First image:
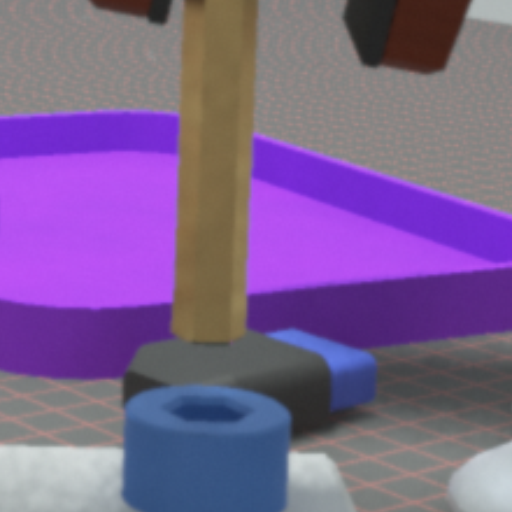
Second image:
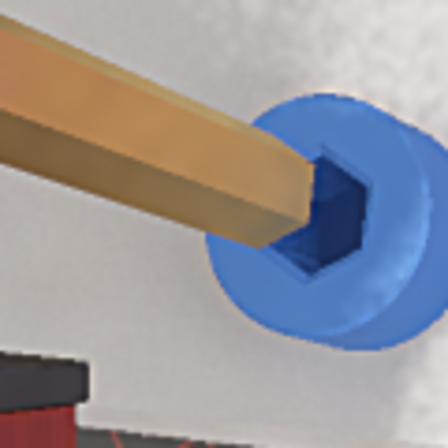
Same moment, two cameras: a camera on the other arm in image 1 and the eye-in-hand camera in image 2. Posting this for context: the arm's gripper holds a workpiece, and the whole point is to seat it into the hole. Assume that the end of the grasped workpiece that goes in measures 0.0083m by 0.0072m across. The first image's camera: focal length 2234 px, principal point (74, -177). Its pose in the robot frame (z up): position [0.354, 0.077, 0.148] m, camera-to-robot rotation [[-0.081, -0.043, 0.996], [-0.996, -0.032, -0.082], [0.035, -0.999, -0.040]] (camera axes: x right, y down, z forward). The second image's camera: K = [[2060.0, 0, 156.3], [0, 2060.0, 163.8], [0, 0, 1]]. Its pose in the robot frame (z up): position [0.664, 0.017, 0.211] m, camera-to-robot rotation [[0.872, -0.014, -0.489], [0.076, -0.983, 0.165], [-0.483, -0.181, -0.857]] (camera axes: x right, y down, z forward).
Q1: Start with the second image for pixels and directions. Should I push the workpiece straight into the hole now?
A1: Yes. It's lined up and straight, so guide it straight in.
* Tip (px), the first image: (208, 337)
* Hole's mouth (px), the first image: (207, 408)
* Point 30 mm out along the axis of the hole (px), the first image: (217, 142)
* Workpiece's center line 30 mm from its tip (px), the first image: (218, 70)
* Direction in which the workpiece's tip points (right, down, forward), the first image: [-0.04, 1.00, 0.04]
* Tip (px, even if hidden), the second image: (268, 193)
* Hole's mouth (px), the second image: (312, 213)
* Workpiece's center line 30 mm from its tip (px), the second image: (46, 106)
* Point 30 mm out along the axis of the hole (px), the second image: (110, 136)
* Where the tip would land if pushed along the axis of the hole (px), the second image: (315, 211)
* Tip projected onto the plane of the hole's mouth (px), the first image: (205, 408)
